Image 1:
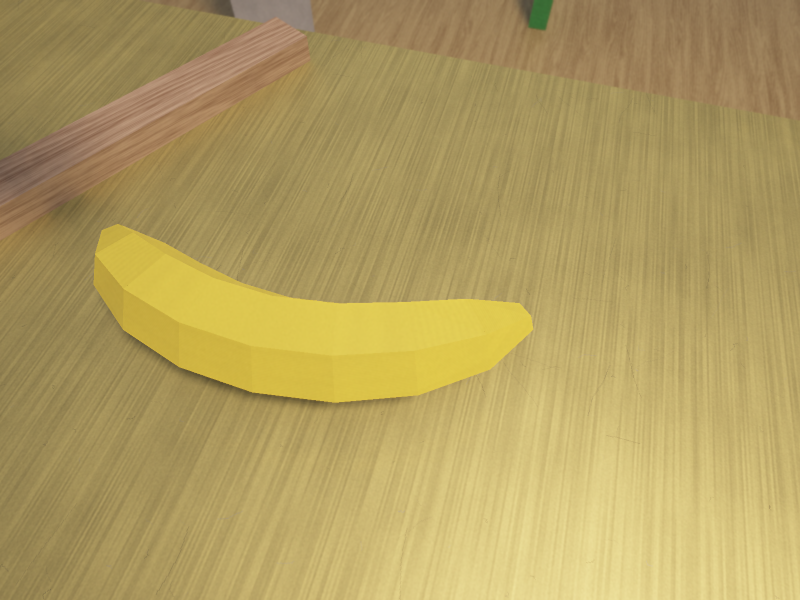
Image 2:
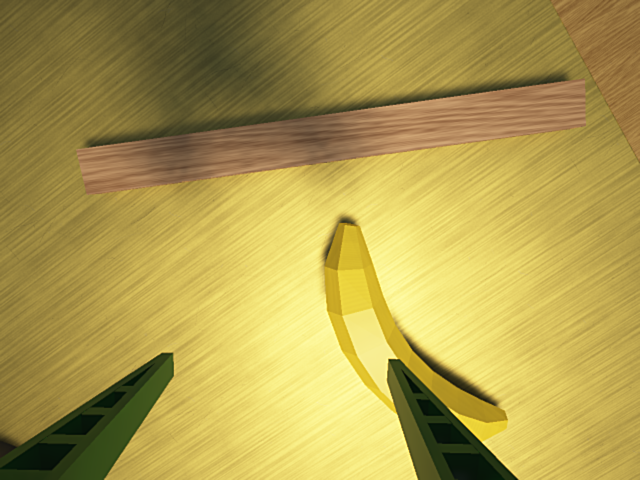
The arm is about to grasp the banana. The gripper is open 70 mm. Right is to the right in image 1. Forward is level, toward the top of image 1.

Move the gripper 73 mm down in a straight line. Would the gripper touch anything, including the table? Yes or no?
No
